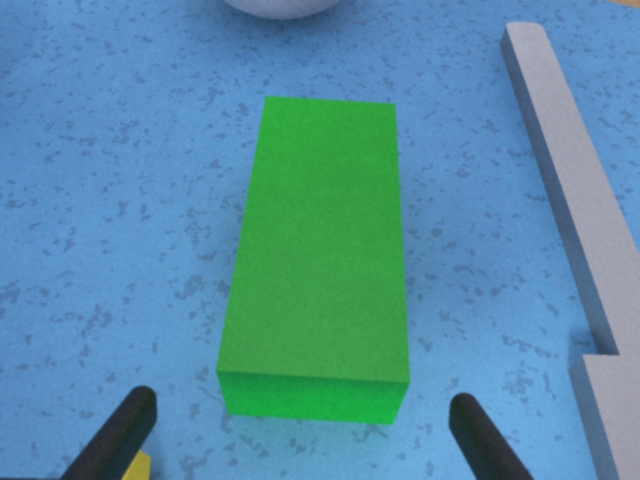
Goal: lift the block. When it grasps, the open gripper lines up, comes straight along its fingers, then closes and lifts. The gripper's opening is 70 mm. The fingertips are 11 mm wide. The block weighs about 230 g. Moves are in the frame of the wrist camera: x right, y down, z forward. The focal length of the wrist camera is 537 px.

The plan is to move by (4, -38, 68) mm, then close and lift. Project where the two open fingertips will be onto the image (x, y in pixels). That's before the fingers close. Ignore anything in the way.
(224, 246) and (414, 251)

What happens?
It's held firmly, and lifts cleanly.

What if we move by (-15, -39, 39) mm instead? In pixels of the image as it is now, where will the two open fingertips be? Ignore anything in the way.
(149, 242) and (370, 248)

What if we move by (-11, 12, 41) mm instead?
(164, 404) and (383, 408)

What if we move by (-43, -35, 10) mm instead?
(4, 260) and (273, 267)

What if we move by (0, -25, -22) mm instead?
(126, 313) and (472, 322)
